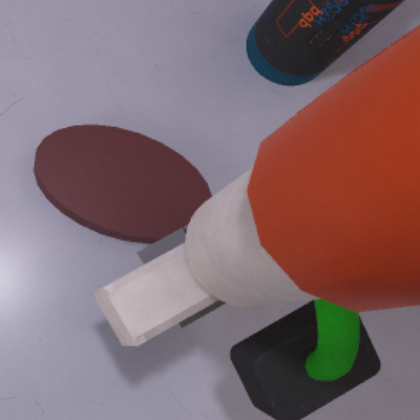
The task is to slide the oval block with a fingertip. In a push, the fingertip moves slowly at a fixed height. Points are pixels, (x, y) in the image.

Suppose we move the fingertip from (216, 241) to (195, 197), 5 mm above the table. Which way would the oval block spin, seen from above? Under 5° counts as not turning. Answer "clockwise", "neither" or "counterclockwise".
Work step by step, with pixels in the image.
In the image, it goes mostly up.
The center of mass is at (120, 184).
The push's line passes right of the center of mass.
Pushing up, right of the center of mass, turns it counterclockwise.
Answer: counterclockwise
